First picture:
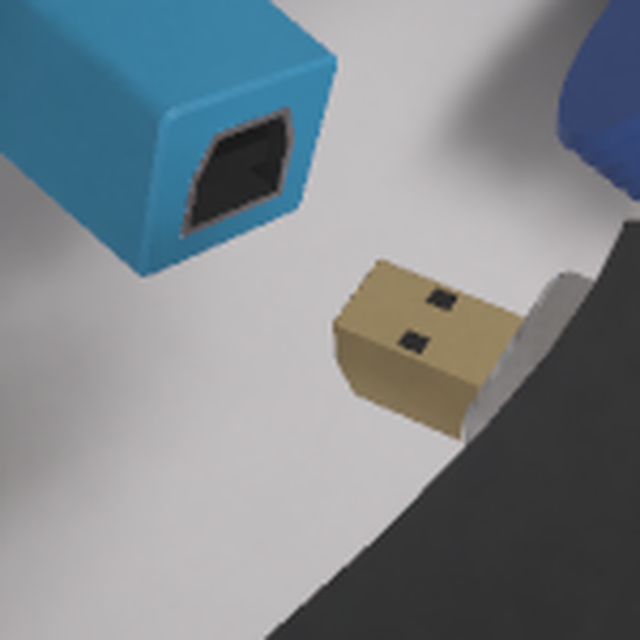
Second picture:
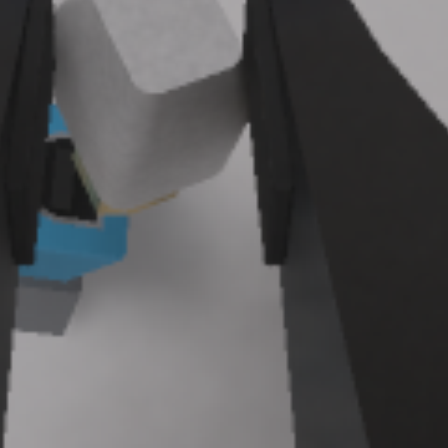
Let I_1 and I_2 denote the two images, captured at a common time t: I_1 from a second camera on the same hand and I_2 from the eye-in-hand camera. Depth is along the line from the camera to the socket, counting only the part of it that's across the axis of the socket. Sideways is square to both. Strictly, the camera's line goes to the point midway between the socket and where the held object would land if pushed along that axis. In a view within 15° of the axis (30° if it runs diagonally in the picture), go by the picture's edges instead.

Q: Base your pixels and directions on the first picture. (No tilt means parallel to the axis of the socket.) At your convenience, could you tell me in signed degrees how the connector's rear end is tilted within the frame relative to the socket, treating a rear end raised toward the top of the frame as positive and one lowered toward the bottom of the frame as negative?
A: +16°
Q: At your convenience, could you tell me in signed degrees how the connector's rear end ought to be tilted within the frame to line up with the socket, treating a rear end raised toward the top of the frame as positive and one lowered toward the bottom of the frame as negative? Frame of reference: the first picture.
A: -16°
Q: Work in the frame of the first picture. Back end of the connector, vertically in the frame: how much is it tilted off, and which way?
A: 16°, up
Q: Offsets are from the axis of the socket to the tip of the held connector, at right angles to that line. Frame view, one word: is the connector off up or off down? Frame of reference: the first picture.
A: down
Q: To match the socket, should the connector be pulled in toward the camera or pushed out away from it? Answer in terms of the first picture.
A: Pushed out
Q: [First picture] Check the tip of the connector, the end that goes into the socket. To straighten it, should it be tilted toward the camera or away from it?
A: Toward the camera
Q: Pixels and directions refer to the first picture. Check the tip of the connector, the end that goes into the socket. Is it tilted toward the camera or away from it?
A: Away from it
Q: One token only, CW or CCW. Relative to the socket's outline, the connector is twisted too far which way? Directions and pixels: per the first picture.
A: CCW
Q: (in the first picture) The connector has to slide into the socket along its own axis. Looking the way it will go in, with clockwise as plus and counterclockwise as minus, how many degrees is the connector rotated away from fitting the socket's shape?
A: -26°
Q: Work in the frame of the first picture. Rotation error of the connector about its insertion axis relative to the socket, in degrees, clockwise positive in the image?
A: -26
